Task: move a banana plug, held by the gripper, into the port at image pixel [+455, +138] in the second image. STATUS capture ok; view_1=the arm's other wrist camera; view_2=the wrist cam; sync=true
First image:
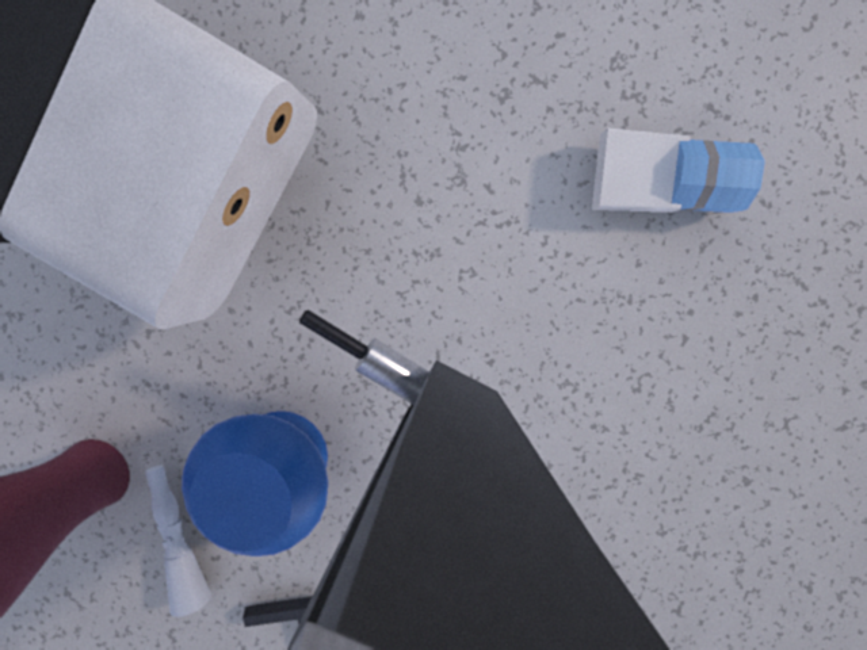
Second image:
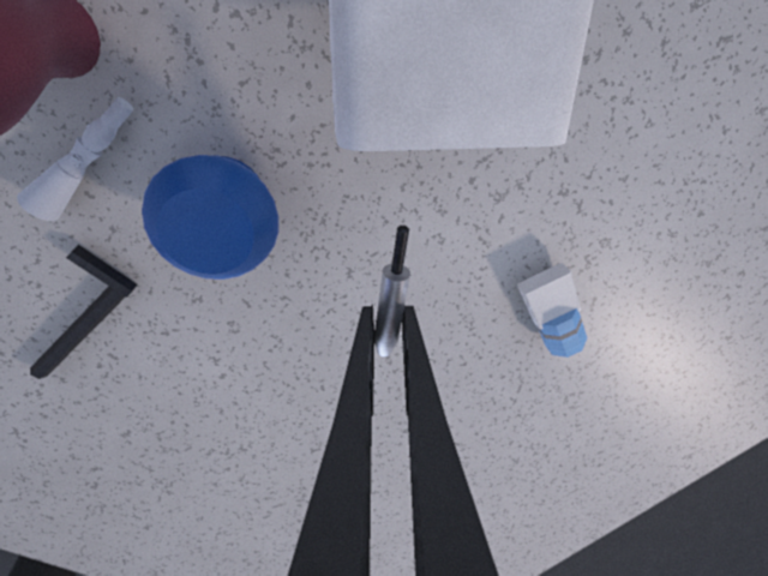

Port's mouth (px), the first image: x=236, y=206
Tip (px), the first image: x=301, y=315
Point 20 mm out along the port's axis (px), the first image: x=309, y=249
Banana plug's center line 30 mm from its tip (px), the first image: x=405, y=378
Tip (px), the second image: x=403, y=227
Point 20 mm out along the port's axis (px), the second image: x=449, y=205
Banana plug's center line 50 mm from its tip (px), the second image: x=386, y=337
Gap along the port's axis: 26.2 mm
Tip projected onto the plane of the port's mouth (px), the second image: x=406, y=140
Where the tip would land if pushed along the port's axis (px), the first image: x=207, y=259
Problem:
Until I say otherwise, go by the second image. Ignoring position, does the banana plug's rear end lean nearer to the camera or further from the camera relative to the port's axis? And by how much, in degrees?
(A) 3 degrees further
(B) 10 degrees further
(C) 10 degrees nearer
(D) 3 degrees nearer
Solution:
B
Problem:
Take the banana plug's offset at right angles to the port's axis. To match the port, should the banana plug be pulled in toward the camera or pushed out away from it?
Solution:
Pushed out
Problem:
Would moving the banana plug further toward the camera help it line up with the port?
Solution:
No
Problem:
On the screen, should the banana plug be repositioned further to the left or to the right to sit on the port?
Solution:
It should be repositioned further to the right.
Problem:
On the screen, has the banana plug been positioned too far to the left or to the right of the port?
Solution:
It has been positioned too far to the left.
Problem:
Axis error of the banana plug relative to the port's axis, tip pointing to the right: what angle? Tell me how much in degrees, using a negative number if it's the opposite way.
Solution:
7
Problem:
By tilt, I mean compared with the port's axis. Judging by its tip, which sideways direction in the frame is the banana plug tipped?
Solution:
Right
